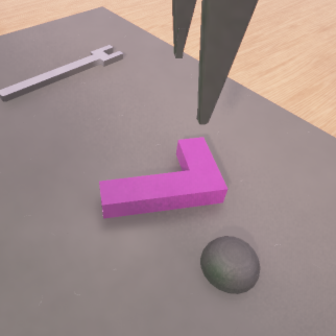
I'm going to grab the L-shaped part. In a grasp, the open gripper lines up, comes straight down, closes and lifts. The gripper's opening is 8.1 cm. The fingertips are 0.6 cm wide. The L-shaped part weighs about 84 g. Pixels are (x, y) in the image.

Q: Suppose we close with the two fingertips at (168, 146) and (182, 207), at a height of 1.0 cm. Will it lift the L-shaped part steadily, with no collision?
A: Yes.
